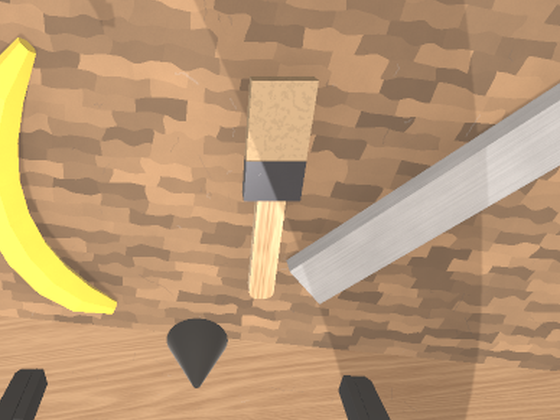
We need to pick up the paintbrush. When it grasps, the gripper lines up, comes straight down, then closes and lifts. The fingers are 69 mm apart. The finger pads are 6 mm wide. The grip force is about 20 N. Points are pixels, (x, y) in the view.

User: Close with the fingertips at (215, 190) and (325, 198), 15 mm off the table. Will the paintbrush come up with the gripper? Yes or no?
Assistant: No
